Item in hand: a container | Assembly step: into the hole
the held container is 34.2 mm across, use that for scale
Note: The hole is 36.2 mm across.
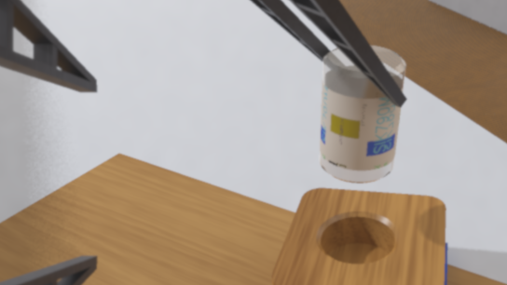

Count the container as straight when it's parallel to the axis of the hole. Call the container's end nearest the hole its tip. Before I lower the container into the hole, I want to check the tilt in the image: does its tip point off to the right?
No

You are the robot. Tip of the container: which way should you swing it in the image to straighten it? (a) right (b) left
a

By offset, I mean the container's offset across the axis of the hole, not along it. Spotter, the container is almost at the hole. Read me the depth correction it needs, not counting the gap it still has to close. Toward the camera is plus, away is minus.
+8.2 mm

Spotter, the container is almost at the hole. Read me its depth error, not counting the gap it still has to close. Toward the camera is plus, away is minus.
-8.2 mm

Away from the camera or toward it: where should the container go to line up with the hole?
Toward it
